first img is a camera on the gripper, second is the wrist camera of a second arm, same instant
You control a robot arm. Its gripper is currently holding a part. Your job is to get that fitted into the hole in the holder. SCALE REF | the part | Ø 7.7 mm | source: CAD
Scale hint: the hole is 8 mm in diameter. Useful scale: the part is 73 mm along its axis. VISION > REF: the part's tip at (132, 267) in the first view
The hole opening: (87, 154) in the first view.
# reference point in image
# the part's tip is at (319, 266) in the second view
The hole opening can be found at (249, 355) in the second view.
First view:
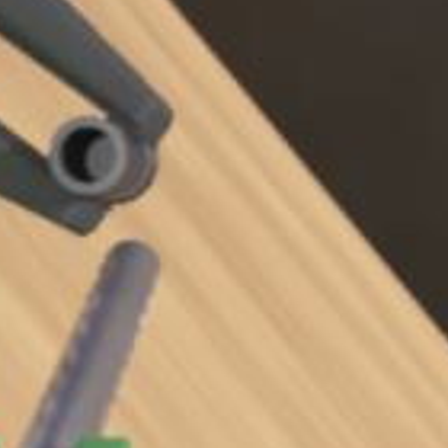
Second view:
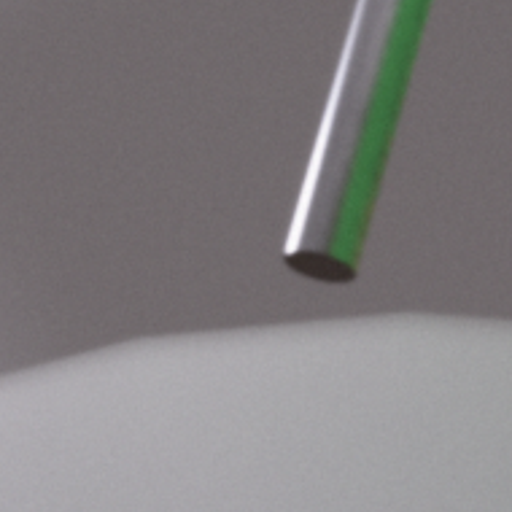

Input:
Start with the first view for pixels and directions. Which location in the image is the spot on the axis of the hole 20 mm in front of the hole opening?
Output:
(69, 150)

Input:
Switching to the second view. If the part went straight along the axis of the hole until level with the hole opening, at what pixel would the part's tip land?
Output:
(320, 377)

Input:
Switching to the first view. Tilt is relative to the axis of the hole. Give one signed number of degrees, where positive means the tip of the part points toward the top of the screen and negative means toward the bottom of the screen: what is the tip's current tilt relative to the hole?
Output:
18

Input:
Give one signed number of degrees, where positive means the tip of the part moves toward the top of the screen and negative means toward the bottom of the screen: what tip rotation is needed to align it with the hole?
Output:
-18

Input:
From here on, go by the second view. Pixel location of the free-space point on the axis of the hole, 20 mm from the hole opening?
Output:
(249, 141)

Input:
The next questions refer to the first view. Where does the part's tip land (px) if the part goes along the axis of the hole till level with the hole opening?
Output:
(139, 264)

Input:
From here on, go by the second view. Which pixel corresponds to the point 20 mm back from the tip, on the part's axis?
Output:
(368, 97)

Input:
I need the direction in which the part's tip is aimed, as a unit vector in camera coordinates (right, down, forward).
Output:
[-0.28, 0.93, -0.25]

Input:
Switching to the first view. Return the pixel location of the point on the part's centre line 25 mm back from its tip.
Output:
(103, 339)

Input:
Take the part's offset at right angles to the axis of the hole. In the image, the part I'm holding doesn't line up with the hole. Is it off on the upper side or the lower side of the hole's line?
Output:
lower

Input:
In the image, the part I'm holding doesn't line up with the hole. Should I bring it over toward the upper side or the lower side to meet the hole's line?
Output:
upper

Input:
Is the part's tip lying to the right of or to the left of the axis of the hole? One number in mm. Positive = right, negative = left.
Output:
7.2

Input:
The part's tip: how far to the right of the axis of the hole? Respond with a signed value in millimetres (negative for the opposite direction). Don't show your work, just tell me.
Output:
7.2

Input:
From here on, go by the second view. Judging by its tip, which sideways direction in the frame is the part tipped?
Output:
Left

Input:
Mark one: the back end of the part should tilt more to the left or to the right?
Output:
left

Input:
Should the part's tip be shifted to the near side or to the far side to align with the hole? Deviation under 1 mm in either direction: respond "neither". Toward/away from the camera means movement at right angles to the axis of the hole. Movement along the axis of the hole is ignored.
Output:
Near side

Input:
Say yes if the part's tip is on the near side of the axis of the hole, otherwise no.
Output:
No
